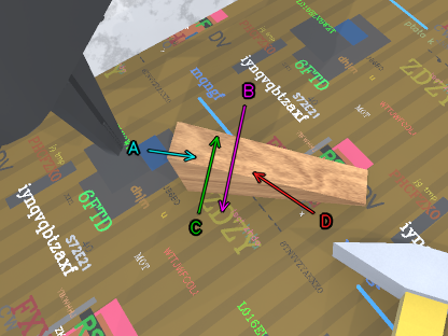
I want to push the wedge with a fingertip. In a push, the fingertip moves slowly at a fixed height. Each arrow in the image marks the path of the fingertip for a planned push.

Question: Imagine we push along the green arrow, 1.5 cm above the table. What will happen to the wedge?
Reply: It slides, and turns clockwise by about 35° (seen from above).
